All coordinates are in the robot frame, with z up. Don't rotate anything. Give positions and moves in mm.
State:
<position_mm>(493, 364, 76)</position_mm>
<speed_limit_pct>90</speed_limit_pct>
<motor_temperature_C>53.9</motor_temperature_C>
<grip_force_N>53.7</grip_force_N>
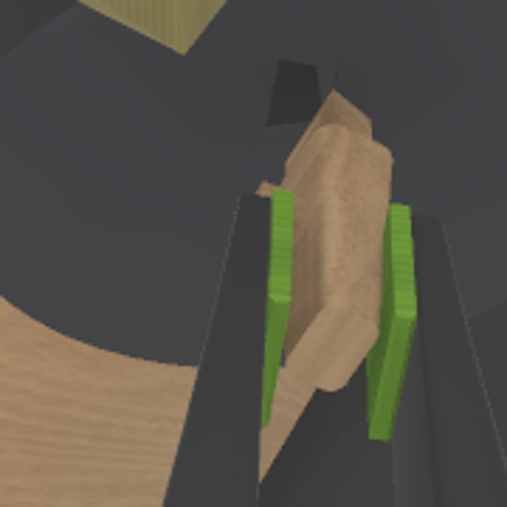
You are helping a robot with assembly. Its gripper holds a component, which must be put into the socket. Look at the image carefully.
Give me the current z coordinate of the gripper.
76 mm
